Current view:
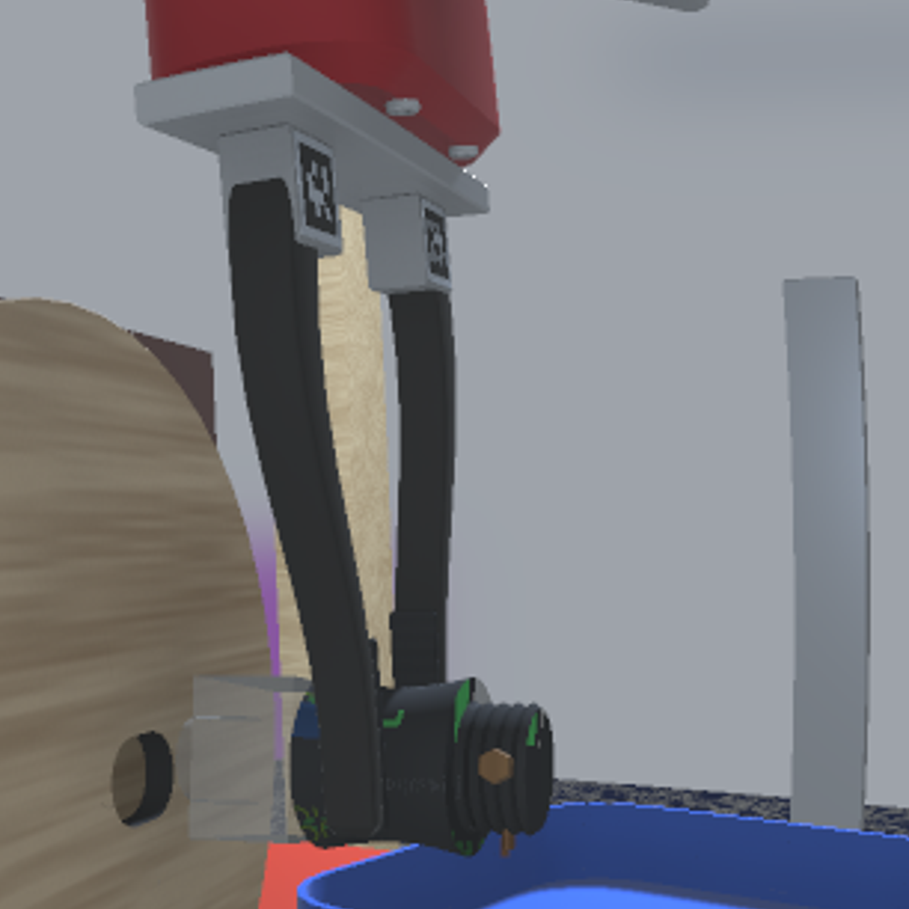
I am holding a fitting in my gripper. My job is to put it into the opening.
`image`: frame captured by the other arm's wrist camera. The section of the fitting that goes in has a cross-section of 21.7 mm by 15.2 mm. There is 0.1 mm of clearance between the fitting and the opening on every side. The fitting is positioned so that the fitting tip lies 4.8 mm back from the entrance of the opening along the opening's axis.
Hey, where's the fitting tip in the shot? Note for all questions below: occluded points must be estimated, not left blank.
(202, 759)
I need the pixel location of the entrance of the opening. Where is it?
(143, 778)
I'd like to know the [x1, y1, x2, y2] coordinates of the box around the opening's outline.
[111, 731, 173, 826]
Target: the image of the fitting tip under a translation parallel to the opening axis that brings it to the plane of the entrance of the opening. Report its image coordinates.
(178, 758)
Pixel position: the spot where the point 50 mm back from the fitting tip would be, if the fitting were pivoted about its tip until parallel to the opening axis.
(476, 767)
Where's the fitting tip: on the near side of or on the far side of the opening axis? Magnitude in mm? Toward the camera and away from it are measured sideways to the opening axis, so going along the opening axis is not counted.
far side, 12.7 mm
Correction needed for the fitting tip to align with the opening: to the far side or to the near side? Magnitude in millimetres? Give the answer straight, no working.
near side, 12.7 mm
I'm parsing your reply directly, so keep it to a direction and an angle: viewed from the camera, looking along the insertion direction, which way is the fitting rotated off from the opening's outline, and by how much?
clockwise 10°
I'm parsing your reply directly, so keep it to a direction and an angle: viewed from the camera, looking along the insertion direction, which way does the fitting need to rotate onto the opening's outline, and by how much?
counterclockwise 10°
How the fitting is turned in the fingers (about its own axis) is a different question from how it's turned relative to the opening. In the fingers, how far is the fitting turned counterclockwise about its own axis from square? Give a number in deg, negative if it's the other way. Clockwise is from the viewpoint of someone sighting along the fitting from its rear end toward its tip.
-15
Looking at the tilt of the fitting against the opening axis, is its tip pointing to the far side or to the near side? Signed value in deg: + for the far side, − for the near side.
0
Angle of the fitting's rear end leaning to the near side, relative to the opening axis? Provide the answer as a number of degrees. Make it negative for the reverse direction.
0
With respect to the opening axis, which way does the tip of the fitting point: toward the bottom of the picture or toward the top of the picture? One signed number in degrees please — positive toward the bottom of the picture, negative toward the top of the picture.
0
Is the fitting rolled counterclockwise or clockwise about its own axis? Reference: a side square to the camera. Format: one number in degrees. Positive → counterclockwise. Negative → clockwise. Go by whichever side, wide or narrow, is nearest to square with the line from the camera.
-1
